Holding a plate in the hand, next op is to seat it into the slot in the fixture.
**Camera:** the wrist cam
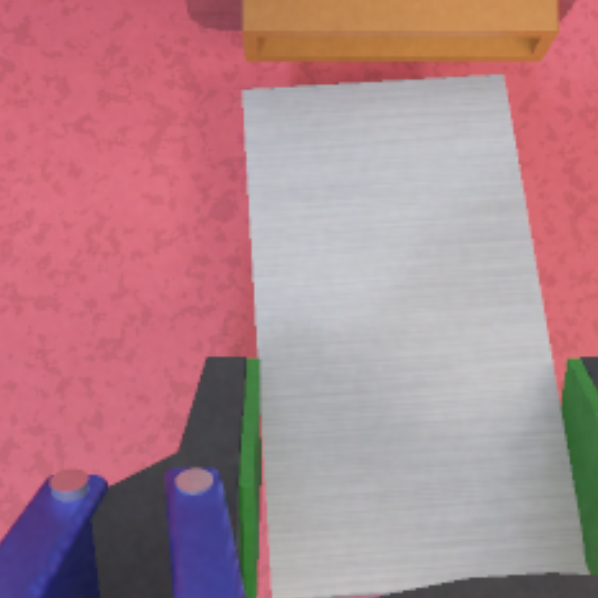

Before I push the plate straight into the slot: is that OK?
Not yet. Swing the plate's back end 5° left and 11° to the far side, pivoting on its tip. Shift the plate 4.5 mm right and 6.7 mm to the near side. Then push it straight in.
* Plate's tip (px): [371, 90]
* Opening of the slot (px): [397, 46]
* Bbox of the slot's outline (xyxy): [257, 36, 542, 56]
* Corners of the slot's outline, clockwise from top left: [257, 36], [542, 36], [530, 56], [258, 56]
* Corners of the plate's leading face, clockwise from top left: [242, 88], [503, 73], [497, 92], [243, 107]
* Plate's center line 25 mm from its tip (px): [386, 217]
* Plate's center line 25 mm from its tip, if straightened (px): [373, 228]
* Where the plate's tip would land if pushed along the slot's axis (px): [371, 63]
